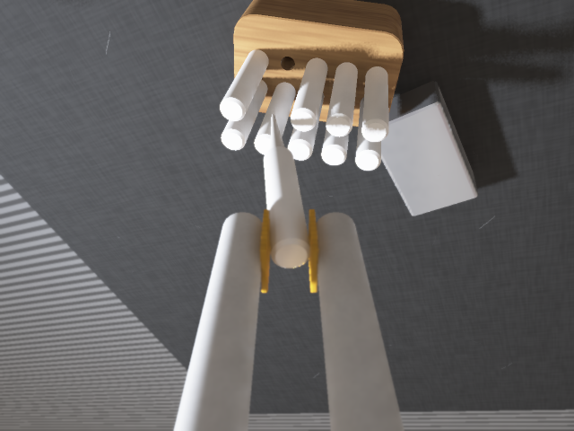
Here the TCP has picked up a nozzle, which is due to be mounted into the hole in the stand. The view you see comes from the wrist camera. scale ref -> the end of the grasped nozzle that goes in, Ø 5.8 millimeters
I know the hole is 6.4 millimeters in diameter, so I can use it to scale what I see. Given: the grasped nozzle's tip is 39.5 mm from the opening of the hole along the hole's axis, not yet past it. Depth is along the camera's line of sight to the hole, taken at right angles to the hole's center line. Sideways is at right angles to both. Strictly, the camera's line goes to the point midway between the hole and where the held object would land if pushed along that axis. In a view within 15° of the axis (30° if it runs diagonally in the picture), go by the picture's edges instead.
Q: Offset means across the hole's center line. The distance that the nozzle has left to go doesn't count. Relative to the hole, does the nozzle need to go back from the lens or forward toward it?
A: Forward toward the lens, 3 mm.
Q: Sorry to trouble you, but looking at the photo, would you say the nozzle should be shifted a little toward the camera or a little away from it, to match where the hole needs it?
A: toward
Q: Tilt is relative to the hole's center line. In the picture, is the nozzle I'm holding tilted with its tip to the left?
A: Yes
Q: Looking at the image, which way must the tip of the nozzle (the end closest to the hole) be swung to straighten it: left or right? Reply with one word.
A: right
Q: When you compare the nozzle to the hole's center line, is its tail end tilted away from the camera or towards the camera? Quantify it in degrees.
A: 10° towards
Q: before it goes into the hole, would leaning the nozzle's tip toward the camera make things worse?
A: no
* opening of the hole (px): (287, 63)
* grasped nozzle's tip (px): (273, 115)
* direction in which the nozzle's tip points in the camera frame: [-0.09, -0.60, 0.79]
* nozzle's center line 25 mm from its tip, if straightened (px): (259, 152)
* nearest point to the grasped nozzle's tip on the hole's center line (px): (270, 107)
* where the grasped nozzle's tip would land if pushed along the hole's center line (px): (289, 70)
